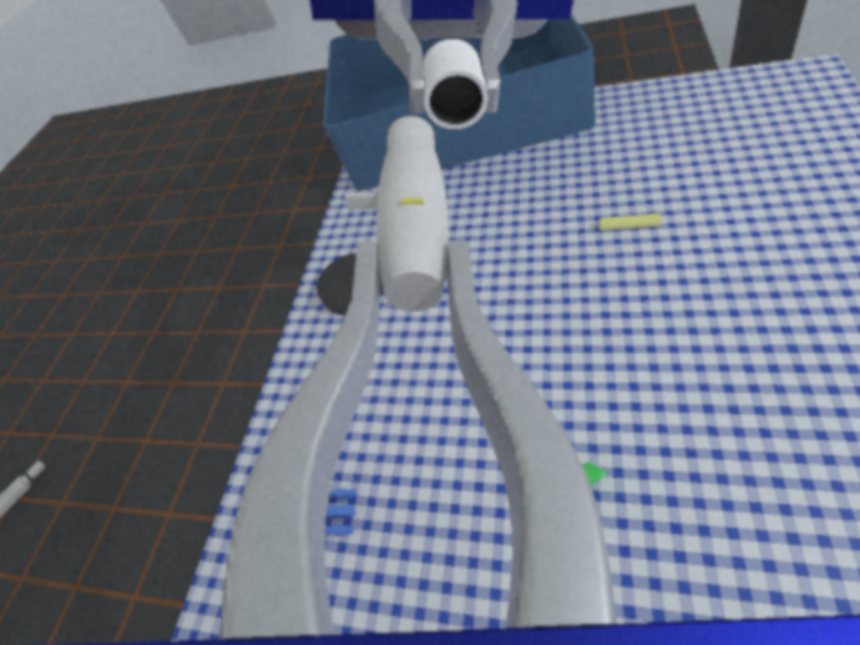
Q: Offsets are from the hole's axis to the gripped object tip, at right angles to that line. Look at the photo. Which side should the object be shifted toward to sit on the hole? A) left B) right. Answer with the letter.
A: B

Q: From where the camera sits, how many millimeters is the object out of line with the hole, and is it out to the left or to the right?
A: 14.3 mm, to the left

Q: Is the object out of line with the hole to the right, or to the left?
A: left

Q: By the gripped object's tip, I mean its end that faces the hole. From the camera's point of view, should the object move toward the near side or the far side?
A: Toward the near side.
